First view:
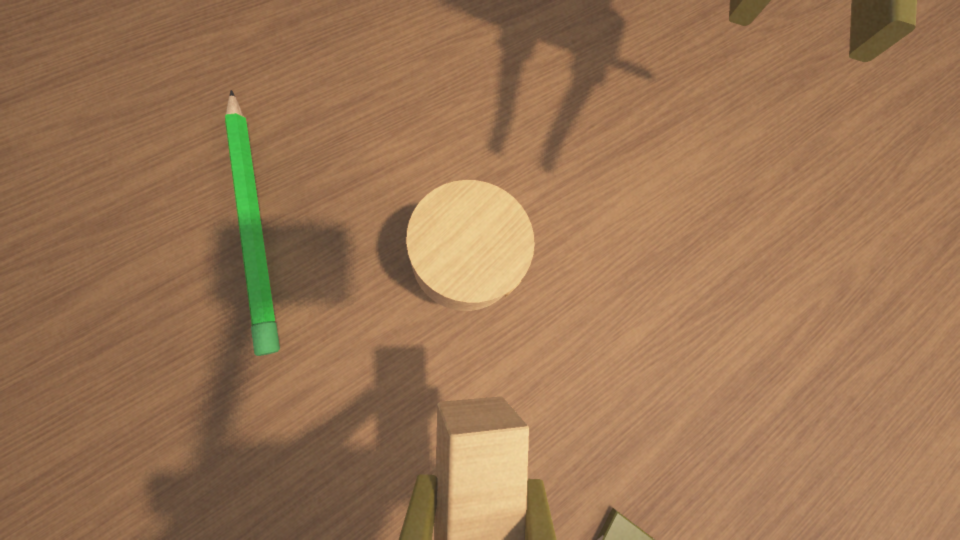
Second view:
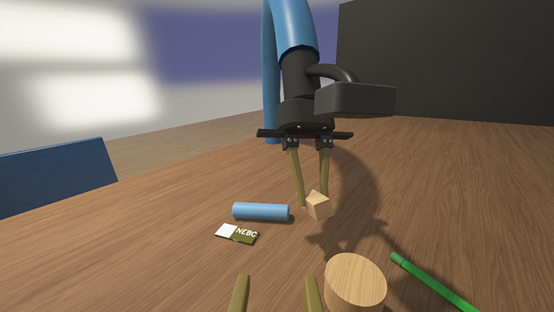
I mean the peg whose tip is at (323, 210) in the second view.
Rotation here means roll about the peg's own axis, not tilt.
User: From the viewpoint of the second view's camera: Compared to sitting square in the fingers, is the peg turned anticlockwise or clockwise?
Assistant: anticlockwise
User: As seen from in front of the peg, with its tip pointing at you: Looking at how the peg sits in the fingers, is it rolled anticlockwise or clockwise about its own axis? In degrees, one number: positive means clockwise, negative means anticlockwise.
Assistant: -17
